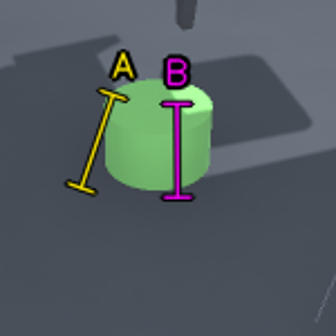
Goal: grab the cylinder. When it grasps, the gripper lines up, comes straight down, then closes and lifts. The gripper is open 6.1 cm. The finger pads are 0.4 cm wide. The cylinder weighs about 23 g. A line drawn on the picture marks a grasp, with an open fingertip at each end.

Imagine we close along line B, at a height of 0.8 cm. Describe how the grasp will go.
It's held firmly, and lifts cleanly.
